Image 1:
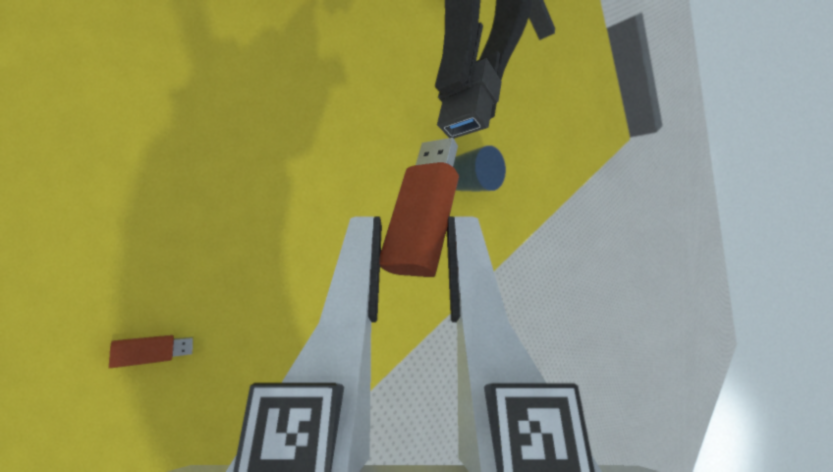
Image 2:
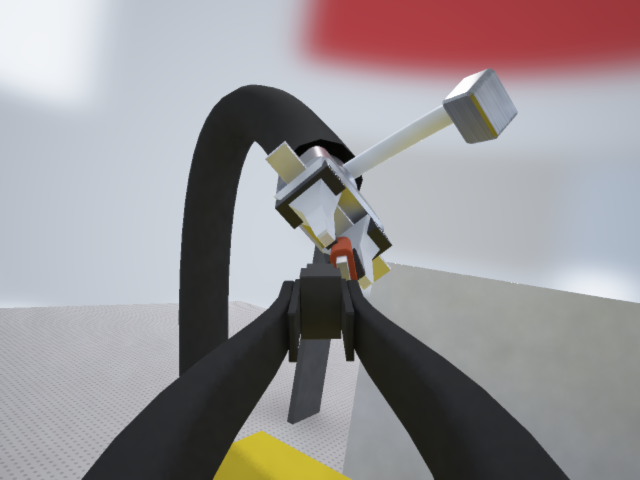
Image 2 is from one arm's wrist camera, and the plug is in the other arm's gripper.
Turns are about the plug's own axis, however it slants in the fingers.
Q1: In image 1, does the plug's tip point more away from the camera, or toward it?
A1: away

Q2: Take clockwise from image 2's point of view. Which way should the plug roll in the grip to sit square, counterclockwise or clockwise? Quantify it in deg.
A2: counterclockwise, 29°

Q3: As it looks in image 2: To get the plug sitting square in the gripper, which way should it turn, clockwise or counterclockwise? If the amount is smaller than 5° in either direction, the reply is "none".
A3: counterclockwise

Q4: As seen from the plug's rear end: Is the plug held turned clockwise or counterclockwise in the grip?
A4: counterclockwise

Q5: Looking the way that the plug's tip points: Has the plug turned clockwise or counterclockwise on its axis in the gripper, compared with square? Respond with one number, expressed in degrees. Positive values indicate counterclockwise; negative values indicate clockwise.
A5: 29
